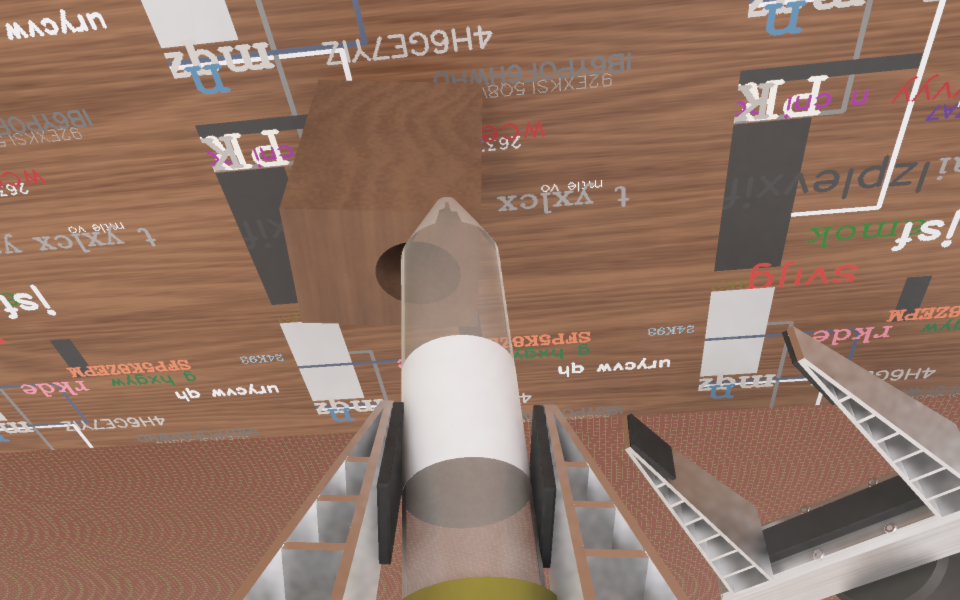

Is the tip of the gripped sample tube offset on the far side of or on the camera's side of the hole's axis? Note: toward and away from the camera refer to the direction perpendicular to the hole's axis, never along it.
Camera's side
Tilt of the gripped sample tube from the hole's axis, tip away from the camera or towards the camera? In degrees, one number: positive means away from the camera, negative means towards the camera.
1.2
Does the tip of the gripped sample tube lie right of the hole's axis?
Yes
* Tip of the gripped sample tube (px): (446, 205)
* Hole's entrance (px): (418, 274)
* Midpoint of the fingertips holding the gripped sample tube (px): (467, 438)
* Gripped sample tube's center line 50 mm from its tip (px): (455, 334)
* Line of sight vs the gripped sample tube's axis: 37.3°
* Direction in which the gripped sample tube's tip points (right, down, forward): [-0.07, -0.70, 0.71]
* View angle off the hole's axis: 43.3°
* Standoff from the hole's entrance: 0 mm
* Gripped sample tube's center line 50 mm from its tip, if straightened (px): (438, 336)
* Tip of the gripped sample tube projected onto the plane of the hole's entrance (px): (446, 205)
